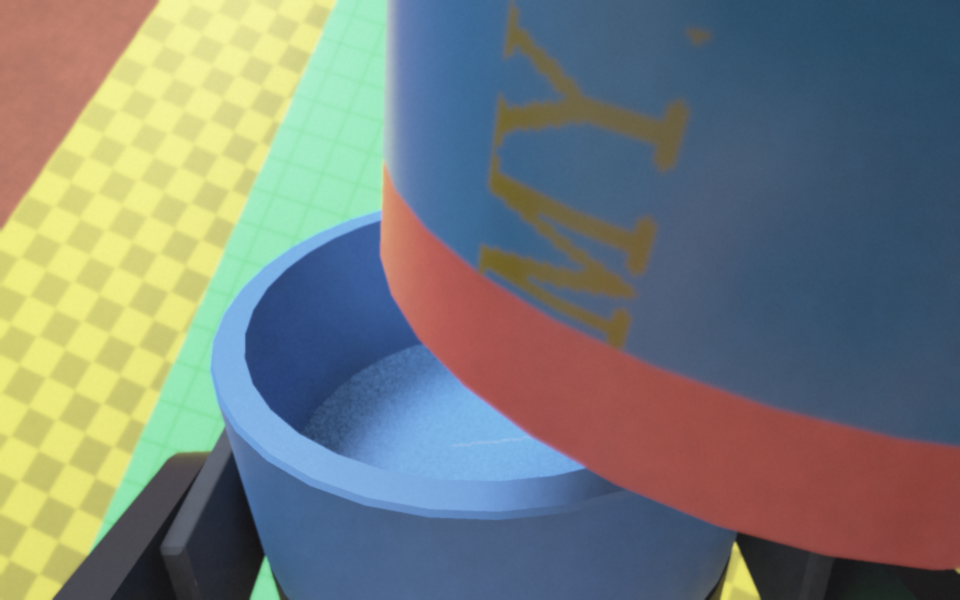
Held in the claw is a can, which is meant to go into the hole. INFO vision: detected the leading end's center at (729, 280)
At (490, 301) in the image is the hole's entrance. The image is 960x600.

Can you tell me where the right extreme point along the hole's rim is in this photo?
(737, 312)
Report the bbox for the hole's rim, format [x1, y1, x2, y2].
[246, 202, 740, 479]
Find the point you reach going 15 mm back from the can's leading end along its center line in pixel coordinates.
(817, 39)
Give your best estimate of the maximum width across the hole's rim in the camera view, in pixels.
494 px
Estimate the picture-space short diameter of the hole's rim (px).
276 px
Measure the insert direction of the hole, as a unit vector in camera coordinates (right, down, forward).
[0.04, 0.84, 0.53]
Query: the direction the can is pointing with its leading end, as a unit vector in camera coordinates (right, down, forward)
[-0.10, 0.82, 0.56]
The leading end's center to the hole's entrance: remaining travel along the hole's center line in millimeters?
15.7 mm
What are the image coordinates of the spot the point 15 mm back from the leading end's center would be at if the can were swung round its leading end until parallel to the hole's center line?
(773, 35)
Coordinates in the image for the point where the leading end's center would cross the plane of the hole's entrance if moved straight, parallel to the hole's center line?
(697, 458)
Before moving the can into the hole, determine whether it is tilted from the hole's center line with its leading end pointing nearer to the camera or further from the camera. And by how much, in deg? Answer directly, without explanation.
Further, 1°
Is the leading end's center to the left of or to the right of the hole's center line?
Right
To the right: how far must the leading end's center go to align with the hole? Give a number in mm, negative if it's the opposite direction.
-18.8
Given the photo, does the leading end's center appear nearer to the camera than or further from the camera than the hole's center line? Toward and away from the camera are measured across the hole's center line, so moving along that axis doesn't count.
Nearer
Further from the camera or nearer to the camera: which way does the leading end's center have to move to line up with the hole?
Further
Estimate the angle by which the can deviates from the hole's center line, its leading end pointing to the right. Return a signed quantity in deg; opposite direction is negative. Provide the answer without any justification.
-8
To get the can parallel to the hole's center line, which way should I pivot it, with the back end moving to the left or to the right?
Left
